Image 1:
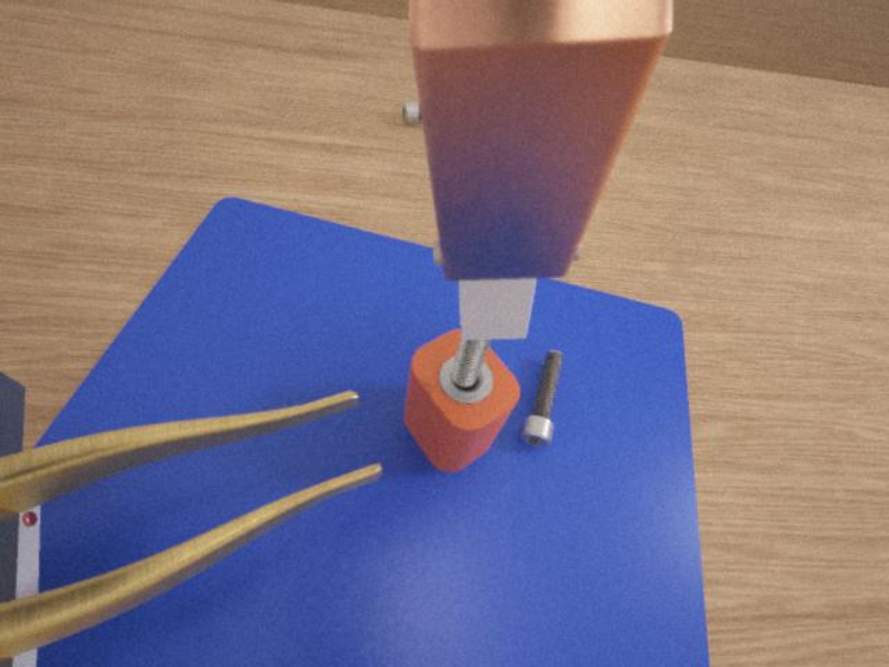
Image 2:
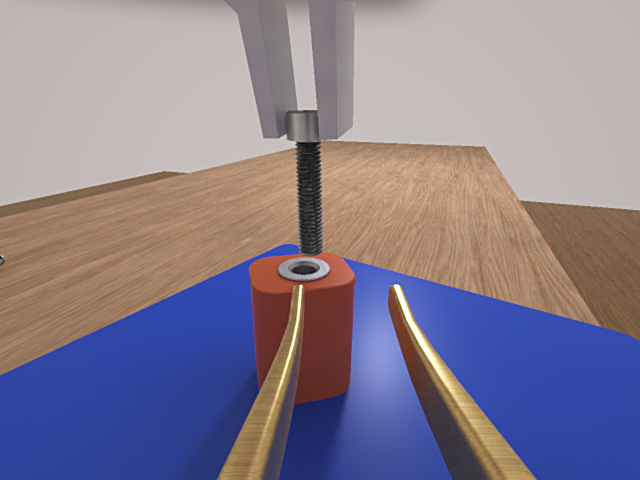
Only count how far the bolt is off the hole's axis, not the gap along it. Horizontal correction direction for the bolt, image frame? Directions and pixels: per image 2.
left

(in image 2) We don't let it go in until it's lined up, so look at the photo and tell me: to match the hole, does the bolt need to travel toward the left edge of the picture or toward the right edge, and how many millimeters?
Toward the left edge, 3 mm

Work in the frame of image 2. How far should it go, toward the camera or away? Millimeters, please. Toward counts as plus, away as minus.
-4 mm

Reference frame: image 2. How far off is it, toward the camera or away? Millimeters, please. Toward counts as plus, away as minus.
+4 mm
